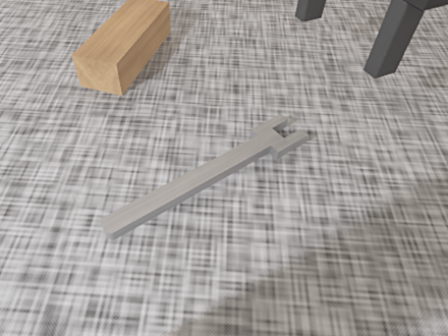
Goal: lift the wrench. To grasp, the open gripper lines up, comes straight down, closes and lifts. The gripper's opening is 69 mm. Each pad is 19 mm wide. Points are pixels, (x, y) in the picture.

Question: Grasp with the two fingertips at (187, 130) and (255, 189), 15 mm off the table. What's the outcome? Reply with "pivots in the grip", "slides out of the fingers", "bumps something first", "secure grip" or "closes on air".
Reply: closes on air
